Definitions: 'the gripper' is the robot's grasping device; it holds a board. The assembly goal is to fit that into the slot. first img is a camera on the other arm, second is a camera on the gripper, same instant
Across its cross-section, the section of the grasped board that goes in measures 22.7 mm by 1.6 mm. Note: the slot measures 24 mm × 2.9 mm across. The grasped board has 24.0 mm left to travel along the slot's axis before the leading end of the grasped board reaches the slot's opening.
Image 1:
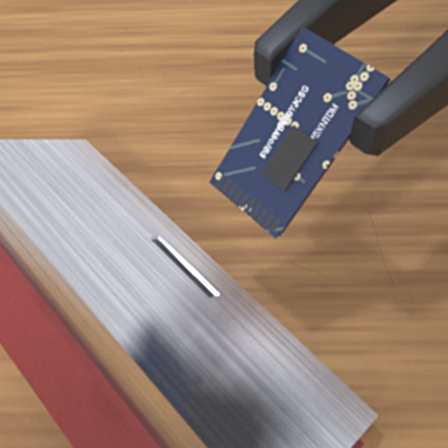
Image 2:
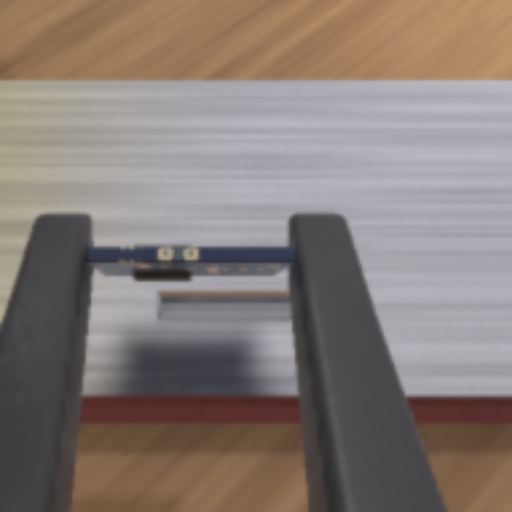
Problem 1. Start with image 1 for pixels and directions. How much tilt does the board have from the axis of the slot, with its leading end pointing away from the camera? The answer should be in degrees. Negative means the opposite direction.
-9
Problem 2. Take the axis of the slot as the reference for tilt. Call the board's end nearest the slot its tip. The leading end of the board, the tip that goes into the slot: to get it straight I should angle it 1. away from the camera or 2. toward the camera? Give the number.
1
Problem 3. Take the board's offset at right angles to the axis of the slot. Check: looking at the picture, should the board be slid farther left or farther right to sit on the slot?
Farther left
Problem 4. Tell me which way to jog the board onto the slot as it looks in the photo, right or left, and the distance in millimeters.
Left, 6.8 millimeters
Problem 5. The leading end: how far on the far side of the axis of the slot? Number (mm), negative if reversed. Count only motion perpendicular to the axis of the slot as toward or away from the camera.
-3.6
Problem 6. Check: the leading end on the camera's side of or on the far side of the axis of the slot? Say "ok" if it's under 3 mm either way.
Camera's side
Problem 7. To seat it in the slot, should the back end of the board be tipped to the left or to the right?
left
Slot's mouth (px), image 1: [183, 265]
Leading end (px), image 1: [242, 209]
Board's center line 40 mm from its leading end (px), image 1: [345, 51]
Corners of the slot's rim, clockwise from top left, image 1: [151, 238], [158, 237], [216, 293], [209, 296]
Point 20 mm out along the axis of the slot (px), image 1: [213, 204]
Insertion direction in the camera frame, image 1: [-0.40, 0.76, 0.51]
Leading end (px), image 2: [189, 269]
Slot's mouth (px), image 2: [241, 305]
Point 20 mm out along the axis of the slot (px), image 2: [245, 275]
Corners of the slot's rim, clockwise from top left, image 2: [160, 294], [321, 294], [322, 316], [160, 316]
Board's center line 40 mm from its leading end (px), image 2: [190, 254]
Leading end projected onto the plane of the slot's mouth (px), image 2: [189, 306]
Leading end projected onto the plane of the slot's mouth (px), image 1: [202, 284]
